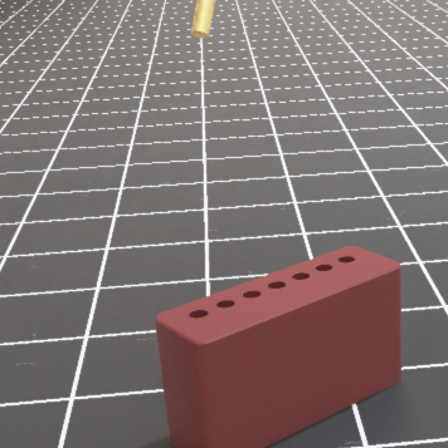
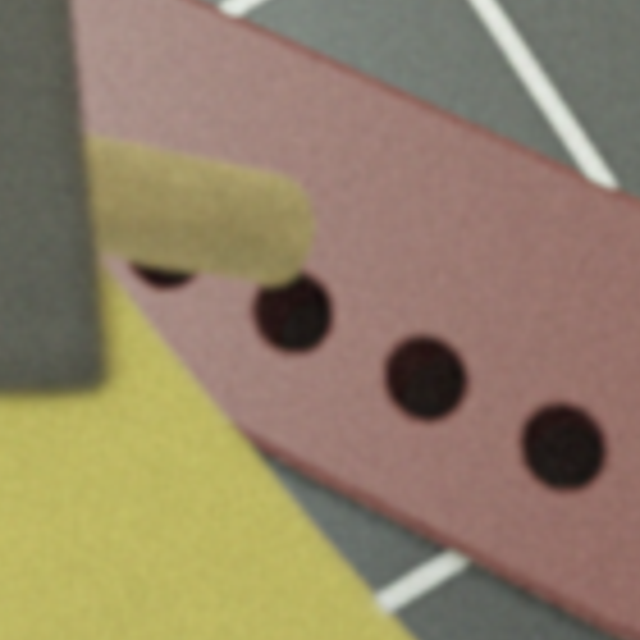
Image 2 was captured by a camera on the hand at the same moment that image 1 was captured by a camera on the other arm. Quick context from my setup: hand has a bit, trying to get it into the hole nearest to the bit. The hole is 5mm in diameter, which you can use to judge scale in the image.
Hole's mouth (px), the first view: (225, 303)
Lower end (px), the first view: (199, 35)
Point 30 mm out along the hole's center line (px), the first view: (216, 197)
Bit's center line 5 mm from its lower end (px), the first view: (203, 15)
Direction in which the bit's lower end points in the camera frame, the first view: [-0.17, 0.98, -0.06]
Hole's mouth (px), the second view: (425, 378)
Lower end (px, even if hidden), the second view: (277, 230)
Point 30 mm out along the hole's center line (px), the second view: (382, 322)
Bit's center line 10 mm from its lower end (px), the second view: (108, 197)
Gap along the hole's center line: 70.1 mm
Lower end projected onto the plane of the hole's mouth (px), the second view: (416, 393)
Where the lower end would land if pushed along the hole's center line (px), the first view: (223, 302)
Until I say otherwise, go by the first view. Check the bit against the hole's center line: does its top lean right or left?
Right
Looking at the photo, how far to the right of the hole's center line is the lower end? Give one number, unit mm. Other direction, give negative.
-0.5
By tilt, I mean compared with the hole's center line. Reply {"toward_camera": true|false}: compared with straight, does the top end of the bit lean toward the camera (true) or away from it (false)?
{"toward_camera": false}
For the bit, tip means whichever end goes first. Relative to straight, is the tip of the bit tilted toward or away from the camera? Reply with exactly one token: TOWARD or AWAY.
TOWARD
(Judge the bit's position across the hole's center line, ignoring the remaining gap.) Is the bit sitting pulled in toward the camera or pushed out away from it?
Pushed out away from the camera, 0.9 mm.
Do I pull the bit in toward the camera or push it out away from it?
Pull it in toward the camera, 0.9 mm.
